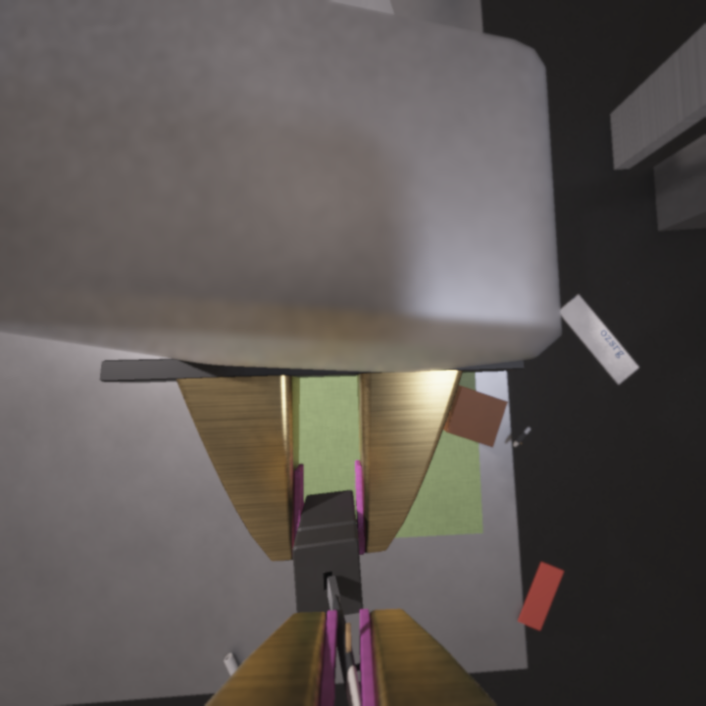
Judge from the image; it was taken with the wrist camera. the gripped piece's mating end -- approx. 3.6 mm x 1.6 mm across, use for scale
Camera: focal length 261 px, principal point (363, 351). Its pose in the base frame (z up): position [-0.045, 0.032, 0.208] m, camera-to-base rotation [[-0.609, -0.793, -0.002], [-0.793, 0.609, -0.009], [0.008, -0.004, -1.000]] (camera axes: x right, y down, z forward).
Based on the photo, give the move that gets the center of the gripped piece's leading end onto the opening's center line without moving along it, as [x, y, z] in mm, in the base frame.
[0.4, 0.6, 0.1]
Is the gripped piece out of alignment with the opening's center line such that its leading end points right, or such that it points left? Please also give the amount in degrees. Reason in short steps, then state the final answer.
Leading end at (331, 583)
20 mm back along its center line: (349, 671)
If it were straight, that would be at (326, 699)
The difference has a component of 21.6 px right
At about 6.74 px/mm, that's 21.6 / 6.74 = 3.2 mm
Its rear end leans asin(3.2 / 20) = 9° that way, so its leading end points left
Answer: 9° left
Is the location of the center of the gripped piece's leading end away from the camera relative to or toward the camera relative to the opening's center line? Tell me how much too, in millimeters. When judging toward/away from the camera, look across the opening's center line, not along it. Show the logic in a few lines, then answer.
Leading end at (331, 583), opening at (328, 581)
Gap along the axis ≈ 0.7 mm
Pushed straight in, it lands at (331, 580)
Its miss has a component of 0.3 px toward the camera
Scale that way ≈ 4.54 px/mm
Offset = 0.3 / 4.54 = 0.1 mm
Answer: 0.1 mm toward
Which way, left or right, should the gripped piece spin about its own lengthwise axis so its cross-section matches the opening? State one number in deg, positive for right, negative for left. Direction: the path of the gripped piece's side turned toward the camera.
-5
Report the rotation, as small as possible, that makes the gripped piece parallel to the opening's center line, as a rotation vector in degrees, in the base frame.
[-13, -1, -1]
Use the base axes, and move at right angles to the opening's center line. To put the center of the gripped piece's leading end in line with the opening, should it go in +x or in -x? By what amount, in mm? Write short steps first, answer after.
Move right ≈ -0.7 mm, along [-0.64, -0.76, -0.08]
Move away from the camera ≈ 0.1 mm, along [-0.77, 0.64, 0.03]
x: -0.7 × -0.64 + 0.1 × -0.77 = 0.4 mm
Answer: 0.4 mm +x
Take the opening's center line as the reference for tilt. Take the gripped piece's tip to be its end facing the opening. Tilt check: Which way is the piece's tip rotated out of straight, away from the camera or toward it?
The tip is rotated 9° away from the camera.
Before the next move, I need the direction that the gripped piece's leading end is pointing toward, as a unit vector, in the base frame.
[0.01, 0.30, -0.95]
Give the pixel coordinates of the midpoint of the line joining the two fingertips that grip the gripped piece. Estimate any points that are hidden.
(348, 627)
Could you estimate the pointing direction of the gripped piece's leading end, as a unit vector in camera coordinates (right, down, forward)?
[-0.26, 0.18, 0.95]
